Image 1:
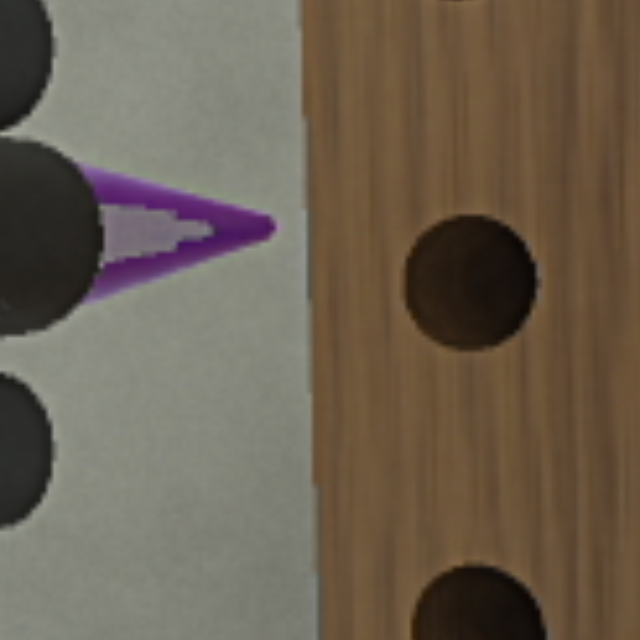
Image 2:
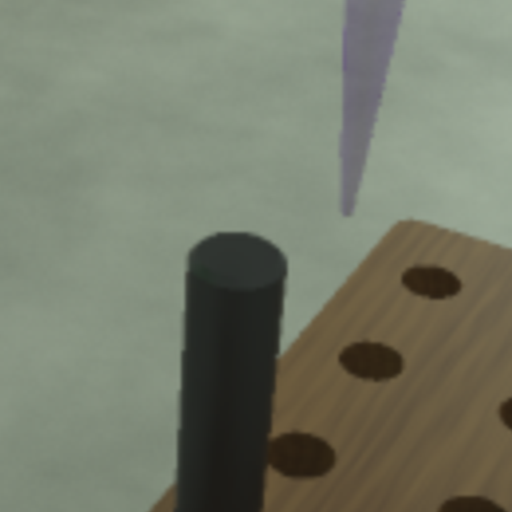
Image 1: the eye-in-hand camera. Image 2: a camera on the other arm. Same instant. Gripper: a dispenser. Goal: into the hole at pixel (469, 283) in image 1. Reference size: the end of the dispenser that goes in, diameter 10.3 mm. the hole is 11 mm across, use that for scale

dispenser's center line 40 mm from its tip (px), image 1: (48, 235)
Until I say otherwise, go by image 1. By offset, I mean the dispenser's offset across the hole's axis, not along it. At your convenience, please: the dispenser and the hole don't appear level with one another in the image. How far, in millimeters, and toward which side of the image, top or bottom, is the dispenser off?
Toward the top, 5.5 mm
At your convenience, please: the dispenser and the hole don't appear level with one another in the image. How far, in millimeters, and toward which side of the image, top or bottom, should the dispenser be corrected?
Toward the bottom, 5.5 mm
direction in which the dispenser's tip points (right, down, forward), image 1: [0.46, -0.07, 0.88]
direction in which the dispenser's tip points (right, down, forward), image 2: [-0.07, 0.79, 0.61]
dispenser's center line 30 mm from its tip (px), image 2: (369, 37)
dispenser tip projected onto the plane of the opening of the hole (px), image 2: (331, 327)
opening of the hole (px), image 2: (371, 360)
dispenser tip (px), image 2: (346, 213)
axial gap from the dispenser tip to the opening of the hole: 22.6 mm
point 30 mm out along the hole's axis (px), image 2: (395, 203)
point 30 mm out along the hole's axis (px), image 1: (359, 296)
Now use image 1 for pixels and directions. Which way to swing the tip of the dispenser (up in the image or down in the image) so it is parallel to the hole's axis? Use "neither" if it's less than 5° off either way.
neither
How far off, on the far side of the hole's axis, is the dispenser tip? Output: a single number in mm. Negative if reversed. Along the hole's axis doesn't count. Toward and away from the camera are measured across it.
9.3
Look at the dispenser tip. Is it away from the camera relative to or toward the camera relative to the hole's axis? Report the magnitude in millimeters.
away, 9.3 mm
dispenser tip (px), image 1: (261, 227)
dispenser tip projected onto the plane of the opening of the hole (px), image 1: (351, 224)
